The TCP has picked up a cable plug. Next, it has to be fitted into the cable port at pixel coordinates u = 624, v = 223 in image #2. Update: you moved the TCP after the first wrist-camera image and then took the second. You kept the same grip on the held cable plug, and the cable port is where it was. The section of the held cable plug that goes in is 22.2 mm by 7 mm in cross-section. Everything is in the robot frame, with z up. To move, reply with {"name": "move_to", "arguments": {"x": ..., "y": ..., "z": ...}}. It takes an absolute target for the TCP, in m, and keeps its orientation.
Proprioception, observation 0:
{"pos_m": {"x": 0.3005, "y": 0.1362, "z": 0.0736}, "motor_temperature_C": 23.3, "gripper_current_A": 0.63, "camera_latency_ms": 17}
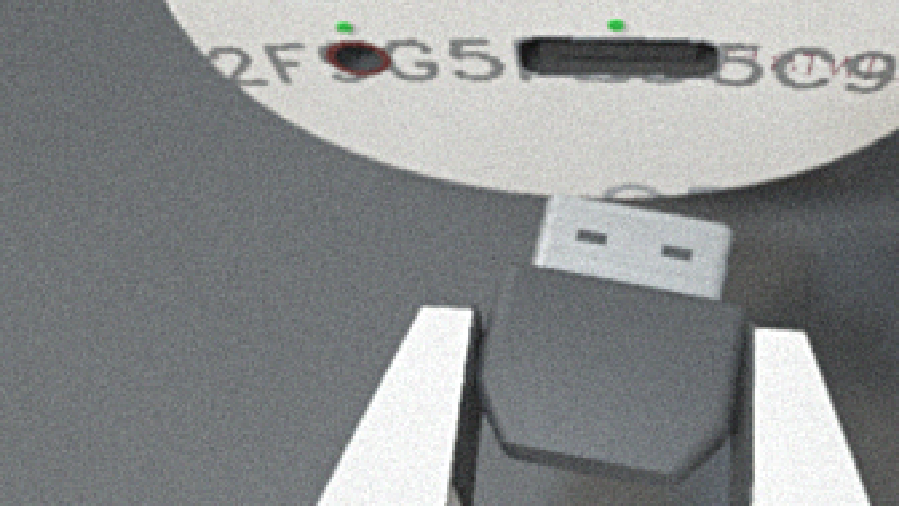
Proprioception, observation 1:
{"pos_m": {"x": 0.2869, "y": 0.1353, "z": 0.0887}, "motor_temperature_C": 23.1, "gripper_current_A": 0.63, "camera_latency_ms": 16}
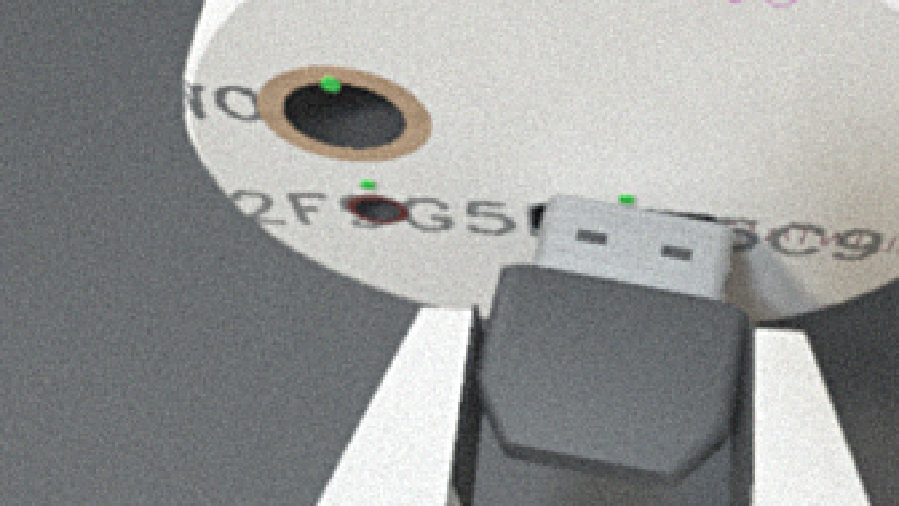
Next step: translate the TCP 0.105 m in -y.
{"name": "move_to", "arguments": {"x": 0.2869, "y": 0.0303, "z": 0.0887}}
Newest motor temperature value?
23.1 C
